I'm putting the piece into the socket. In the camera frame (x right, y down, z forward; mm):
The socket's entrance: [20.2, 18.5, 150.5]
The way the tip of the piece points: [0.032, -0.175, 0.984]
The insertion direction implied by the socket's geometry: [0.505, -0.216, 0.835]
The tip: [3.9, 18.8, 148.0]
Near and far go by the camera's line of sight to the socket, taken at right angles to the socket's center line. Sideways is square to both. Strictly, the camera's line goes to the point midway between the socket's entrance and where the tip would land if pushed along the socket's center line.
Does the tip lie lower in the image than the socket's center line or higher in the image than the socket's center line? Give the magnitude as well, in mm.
higher, 9 mm

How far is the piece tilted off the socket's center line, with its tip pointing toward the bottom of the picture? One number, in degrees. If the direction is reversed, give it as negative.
-15

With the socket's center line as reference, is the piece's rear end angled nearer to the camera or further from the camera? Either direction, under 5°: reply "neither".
nearer

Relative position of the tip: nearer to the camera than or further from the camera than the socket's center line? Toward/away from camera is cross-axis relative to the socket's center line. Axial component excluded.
further
